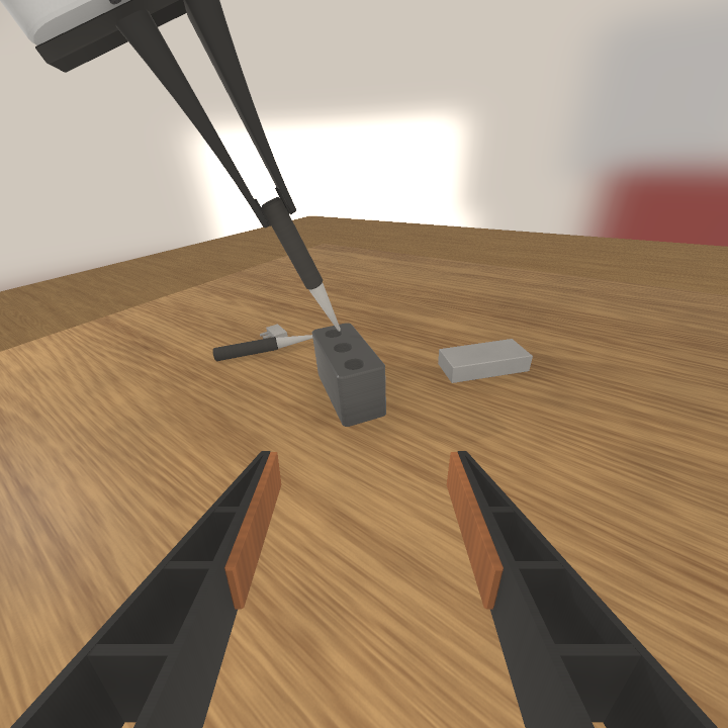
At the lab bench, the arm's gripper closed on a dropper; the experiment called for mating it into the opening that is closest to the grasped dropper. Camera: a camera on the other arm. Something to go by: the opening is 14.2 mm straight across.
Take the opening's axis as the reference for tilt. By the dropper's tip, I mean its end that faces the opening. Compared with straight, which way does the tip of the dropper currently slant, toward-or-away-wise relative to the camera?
Away from the camera

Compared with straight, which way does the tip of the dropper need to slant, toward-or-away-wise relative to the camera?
Toward the camera

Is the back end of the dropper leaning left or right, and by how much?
Left, 20°

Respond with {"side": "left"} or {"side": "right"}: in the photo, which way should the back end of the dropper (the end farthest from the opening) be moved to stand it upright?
{"side": "right"}

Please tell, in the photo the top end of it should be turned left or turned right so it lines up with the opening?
right

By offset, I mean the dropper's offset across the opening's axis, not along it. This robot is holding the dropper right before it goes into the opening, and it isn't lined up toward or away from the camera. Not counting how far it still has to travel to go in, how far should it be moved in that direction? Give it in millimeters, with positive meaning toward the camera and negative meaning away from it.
-5.3 mm

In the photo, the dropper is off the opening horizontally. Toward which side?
The right side

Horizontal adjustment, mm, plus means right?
-5.0 mm

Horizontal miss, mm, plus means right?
5.0 mm
